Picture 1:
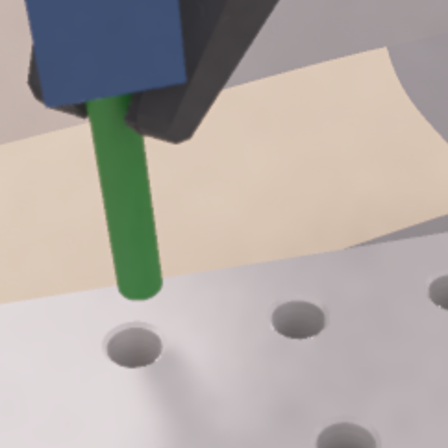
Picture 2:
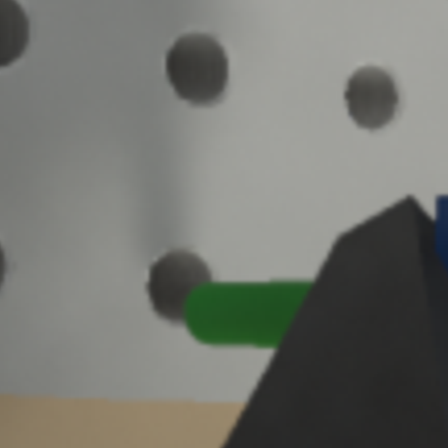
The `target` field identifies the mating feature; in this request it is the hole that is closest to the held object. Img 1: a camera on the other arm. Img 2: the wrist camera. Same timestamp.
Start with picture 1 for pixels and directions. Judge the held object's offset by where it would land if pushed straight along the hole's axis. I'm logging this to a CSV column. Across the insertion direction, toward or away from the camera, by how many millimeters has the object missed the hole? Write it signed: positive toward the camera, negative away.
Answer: -2
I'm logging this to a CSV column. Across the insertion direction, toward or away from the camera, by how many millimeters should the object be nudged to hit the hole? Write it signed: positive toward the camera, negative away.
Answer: 2
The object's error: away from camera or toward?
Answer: Away from the camera.
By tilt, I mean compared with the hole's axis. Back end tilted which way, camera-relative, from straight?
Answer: Toward the camera.
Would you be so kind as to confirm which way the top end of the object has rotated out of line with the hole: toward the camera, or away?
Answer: Toward
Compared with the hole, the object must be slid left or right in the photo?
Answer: Left
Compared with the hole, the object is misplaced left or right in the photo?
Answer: Right
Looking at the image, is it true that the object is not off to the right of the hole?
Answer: No
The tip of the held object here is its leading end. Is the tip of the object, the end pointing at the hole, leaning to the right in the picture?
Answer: Yes
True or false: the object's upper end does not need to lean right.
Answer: false
